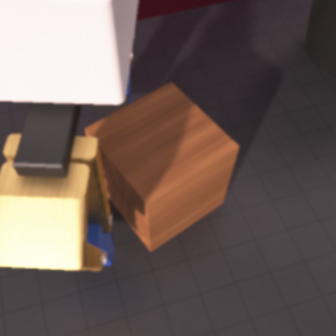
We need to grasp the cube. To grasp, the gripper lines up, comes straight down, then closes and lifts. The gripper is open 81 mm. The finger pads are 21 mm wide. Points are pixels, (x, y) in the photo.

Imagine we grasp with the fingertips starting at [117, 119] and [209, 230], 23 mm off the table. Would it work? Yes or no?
Yes
